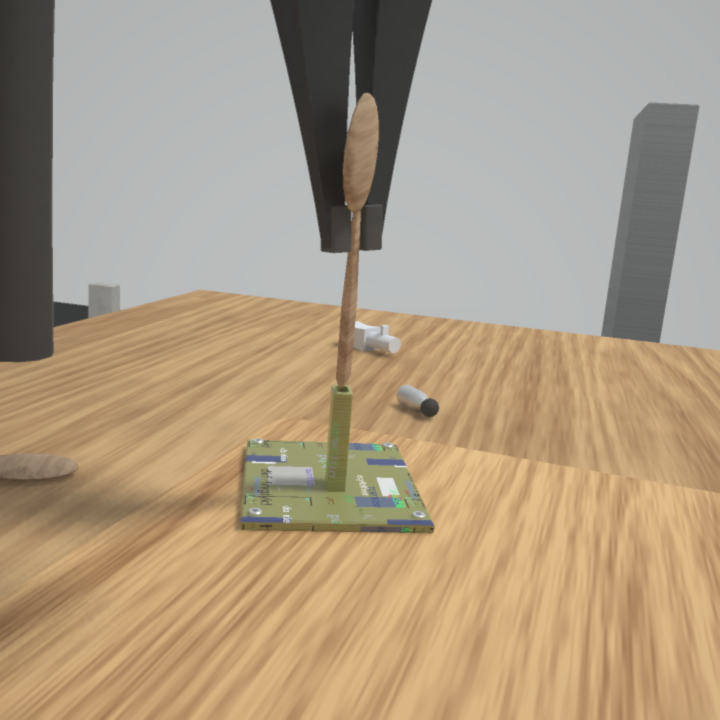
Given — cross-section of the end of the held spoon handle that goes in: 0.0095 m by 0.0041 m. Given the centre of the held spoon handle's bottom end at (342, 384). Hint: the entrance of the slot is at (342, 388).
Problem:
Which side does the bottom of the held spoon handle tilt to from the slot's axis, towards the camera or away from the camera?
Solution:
Away
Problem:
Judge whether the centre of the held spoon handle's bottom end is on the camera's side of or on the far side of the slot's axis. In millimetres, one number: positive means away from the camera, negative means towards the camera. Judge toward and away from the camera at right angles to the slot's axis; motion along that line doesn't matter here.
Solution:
-1.8
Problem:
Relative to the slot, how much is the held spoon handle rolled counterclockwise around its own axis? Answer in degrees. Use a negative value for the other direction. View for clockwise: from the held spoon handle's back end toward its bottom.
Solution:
-28
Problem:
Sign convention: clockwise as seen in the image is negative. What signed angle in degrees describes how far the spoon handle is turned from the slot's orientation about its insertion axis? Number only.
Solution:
-28
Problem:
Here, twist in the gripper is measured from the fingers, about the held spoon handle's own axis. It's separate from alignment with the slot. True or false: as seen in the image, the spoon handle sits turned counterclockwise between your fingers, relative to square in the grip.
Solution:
True
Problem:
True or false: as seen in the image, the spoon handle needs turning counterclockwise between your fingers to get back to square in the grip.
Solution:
False
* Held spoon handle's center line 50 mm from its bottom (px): (351, 273)
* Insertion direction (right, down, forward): [-0.07, 0.97, 0.23]
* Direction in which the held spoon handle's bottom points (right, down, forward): [-0.08, 0.87, 0.49]
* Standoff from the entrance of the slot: 2.6 mm
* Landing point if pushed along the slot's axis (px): (342, 390)
